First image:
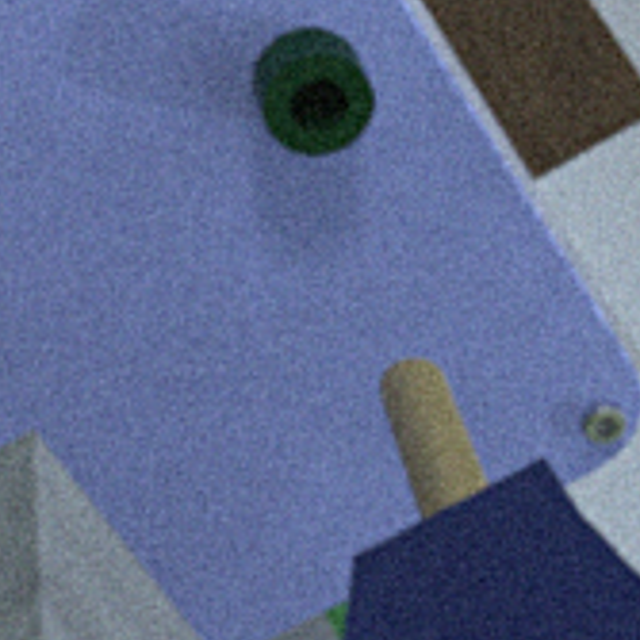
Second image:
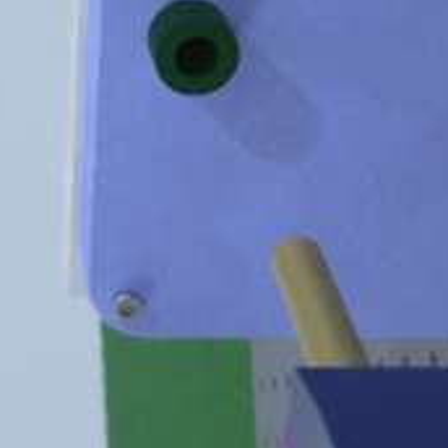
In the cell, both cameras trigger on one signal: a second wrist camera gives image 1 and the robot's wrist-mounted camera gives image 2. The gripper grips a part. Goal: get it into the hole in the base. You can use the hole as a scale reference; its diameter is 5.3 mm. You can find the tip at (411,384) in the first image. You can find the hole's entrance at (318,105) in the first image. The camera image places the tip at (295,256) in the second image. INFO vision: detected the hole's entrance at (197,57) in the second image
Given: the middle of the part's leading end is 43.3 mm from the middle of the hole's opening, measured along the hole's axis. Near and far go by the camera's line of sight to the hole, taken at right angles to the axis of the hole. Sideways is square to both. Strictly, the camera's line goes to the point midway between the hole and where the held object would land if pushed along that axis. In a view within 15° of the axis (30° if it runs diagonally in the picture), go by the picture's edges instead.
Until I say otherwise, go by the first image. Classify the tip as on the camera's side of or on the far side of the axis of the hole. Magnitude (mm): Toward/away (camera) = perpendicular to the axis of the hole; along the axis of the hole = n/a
0.0 mm
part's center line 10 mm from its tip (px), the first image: (443,470)
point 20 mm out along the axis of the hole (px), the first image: (362,212)
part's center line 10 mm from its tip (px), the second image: (324,328)
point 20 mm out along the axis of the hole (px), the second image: (229,134)
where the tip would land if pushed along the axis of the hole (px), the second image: (208,59)
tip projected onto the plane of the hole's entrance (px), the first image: (304,111)

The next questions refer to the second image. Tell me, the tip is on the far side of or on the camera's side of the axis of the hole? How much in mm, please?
0.8 mm to the far side

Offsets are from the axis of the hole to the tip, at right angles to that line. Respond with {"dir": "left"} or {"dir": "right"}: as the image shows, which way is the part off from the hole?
{"dir": "right"}

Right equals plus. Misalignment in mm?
1.1 mm
